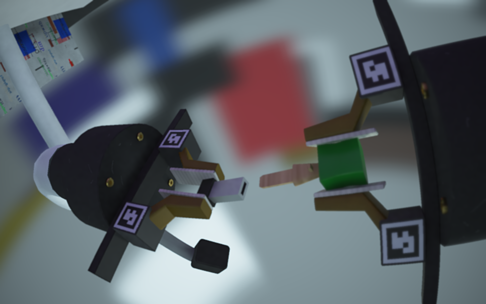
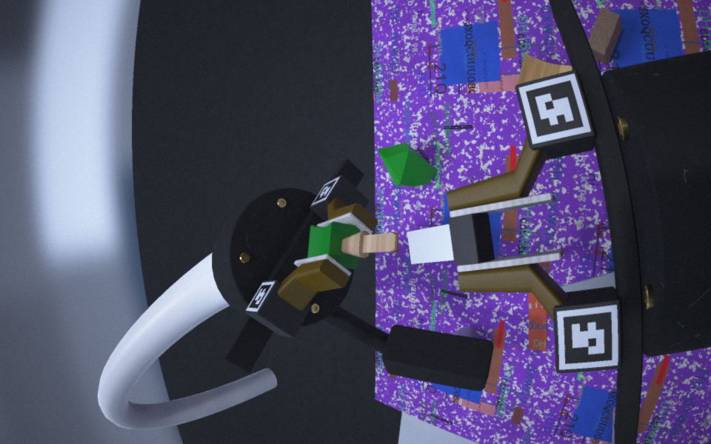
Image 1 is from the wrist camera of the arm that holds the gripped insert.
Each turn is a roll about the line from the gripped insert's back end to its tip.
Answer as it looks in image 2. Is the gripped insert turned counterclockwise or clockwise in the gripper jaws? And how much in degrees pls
counterclockwise, 29°
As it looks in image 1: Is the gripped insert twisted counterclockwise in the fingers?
no
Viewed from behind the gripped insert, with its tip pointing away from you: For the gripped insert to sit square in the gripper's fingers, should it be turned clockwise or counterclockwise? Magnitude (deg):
counterclockwise, 29°
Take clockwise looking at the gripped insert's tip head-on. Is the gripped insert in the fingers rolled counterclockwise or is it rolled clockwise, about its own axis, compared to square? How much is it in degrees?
counterclockwise, 29°
